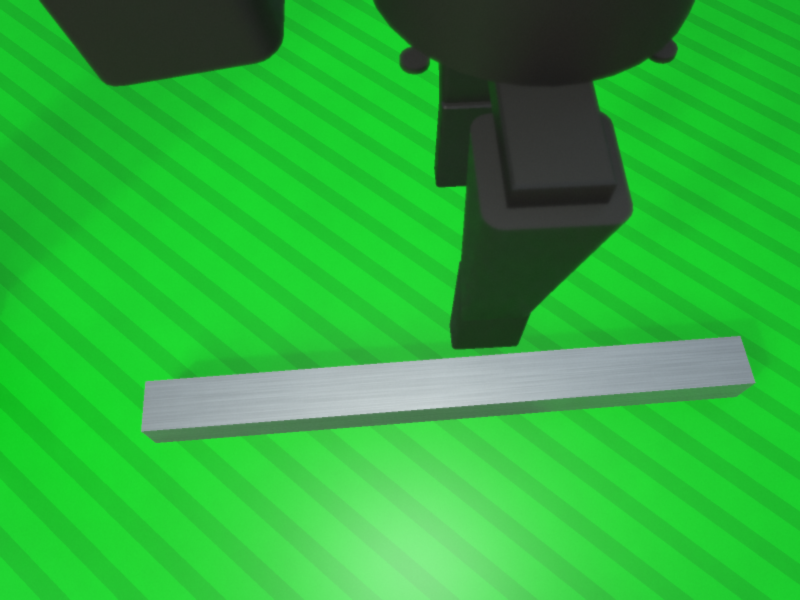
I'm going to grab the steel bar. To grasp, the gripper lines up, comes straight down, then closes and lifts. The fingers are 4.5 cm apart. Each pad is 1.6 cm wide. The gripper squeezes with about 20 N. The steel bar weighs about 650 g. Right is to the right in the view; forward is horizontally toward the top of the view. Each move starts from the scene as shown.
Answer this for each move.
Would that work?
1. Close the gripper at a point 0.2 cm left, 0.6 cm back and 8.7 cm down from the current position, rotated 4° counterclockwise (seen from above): Yes.
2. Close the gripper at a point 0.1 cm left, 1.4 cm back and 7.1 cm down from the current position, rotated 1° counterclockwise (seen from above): No.
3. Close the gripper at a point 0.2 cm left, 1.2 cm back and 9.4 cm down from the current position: Yes.
